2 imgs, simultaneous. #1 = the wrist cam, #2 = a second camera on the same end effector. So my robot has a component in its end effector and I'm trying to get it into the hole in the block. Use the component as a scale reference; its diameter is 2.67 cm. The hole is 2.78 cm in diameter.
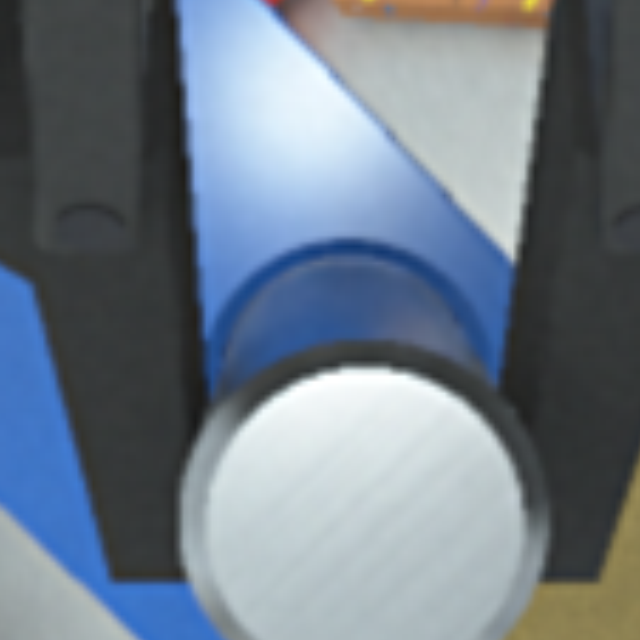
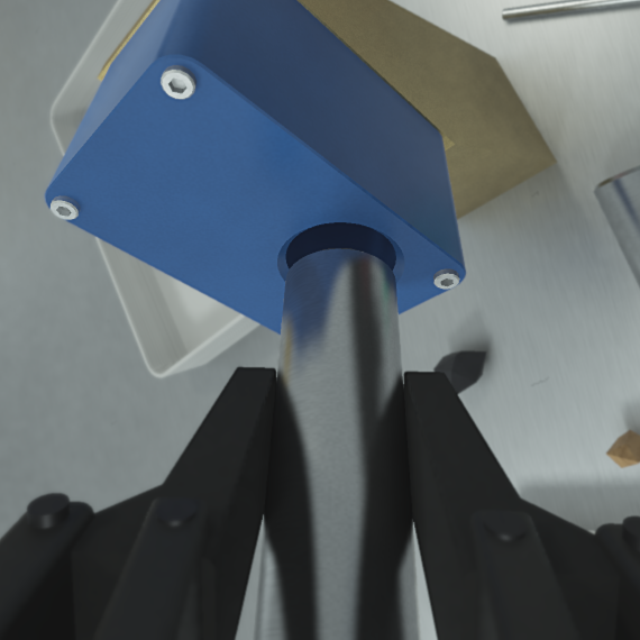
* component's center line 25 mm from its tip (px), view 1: x=352, y=424
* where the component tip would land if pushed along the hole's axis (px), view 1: x=347, y=384

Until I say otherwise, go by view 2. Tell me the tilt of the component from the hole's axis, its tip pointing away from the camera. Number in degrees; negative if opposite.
0.0
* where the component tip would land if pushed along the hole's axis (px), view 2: x=340, y=264
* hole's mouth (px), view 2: x=340, y=266
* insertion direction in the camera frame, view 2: [0.05, -0.74, 0.67]
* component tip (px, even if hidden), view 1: x=348, y=389
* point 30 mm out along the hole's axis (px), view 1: x=352, y=431
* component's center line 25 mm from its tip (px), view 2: x=339, y=370
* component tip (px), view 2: x=340, y=278

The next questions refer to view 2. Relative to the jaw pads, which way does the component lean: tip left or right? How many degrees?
0.0°
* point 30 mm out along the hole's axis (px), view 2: x=339, y=374
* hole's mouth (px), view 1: x=347, y=389
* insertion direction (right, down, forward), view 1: [0.00, -0.25, 0.97]
